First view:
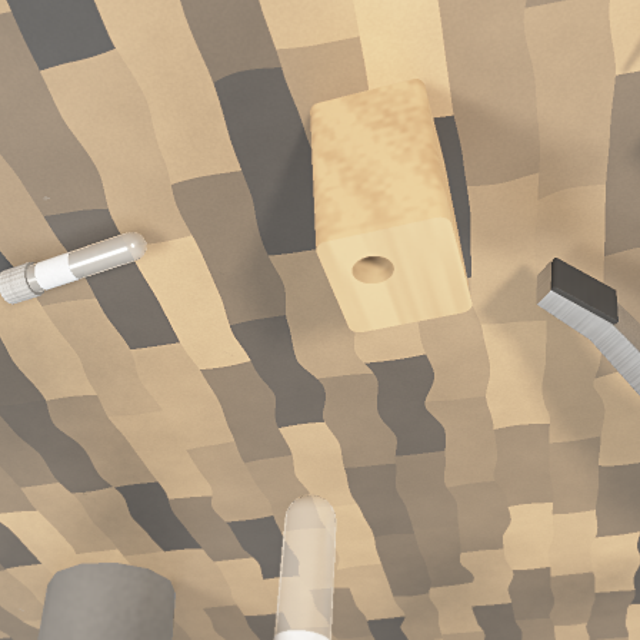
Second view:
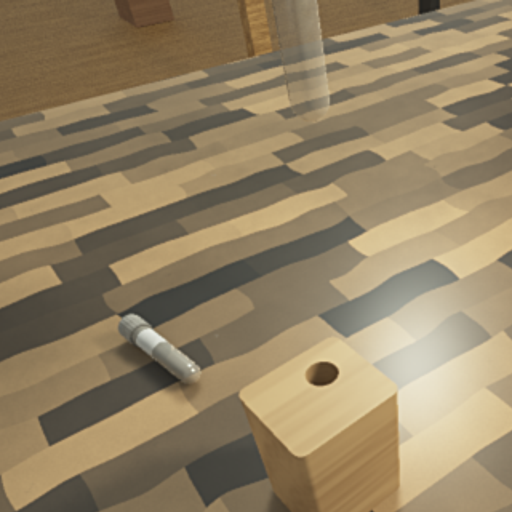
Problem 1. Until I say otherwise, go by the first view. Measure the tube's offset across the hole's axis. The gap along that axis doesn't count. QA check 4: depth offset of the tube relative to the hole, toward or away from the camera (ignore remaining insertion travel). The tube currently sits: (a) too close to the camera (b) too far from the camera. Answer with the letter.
a
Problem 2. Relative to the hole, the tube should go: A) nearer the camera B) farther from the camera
B
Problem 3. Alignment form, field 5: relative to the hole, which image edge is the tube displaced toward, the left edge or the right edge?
Left edge
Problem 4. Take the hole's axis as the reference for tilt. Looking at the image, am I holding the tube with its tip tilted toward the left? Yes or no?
No
